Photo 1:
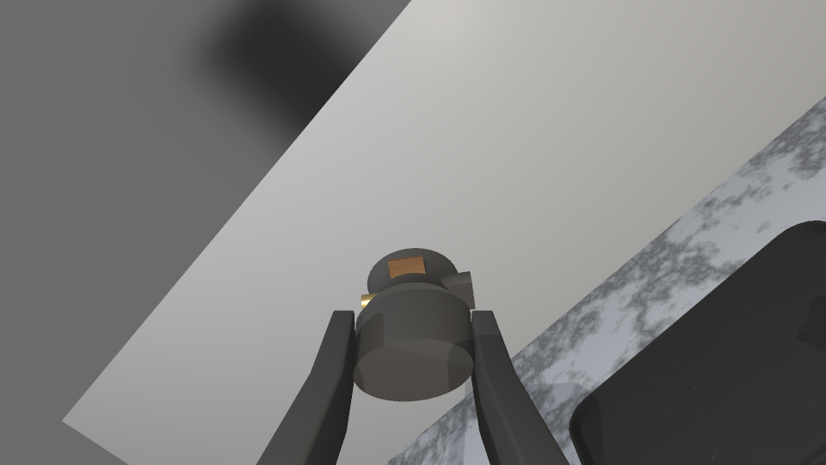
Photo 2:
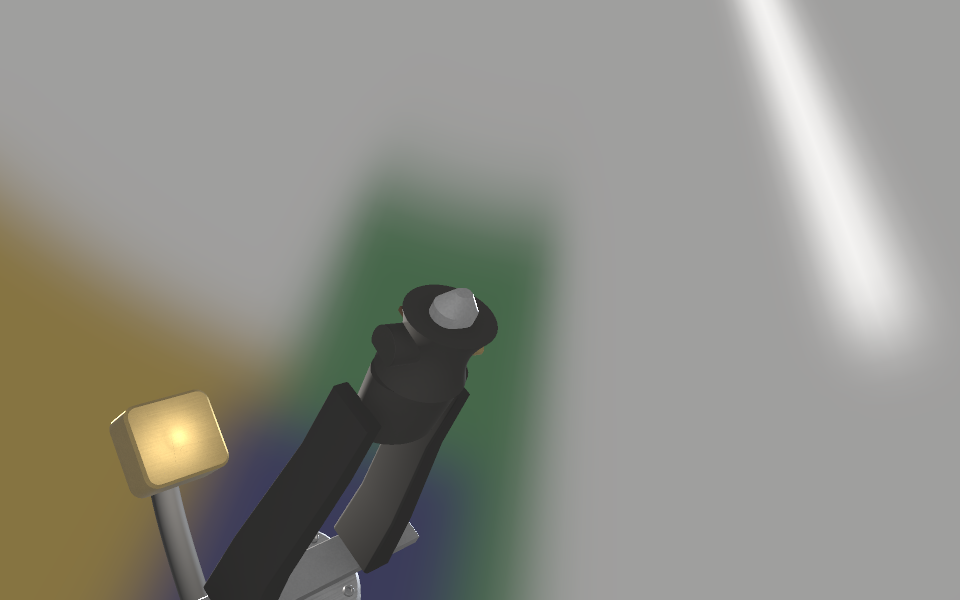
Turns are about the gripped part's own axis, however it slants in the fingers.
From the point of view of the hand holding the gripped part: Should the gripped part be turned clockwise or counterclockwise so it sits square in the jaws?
Clockwise
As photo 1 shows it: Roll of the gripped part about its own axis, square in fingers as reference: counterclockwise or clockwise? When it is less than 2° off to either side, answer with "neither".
Counterclockwise
